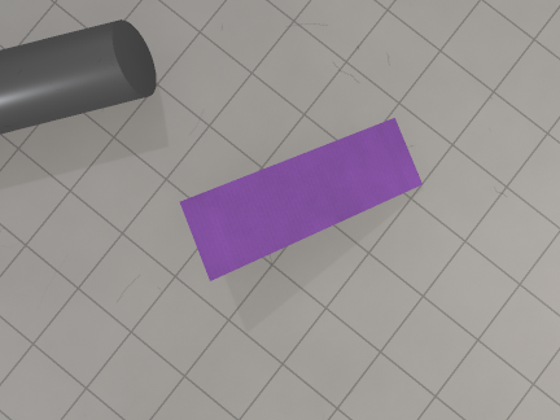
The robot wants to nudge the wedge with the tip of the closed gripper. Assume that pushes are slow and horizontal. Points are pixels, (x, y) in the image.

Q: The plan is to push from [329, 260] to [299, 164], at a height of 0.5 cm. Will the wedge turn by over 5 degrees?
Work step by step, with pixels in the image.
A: In the image, it goes mostly up.
The center of mass is at [284, 202].
The push's line passes right of the center of mass.
Pushing up, right of the center of mass, turns it counterclockwise.
Answer: Yes
